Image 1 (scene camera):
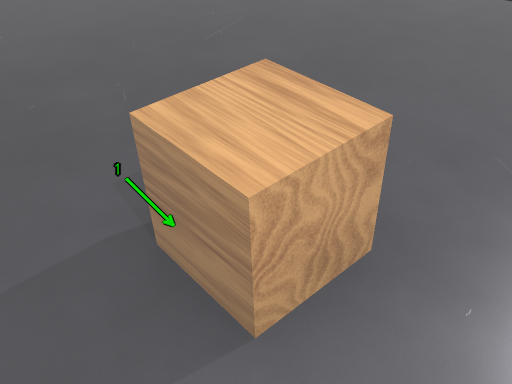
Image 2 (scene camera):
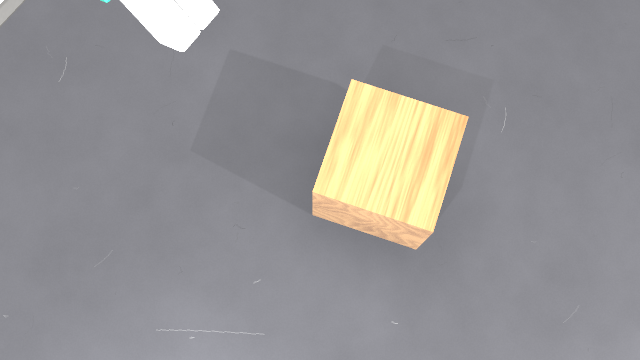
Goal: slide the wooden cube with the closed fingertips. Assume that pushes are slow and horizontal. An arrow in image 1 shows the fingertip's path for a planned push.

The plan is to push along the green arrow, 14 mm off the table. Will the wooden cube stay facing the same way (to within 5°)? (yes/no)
no
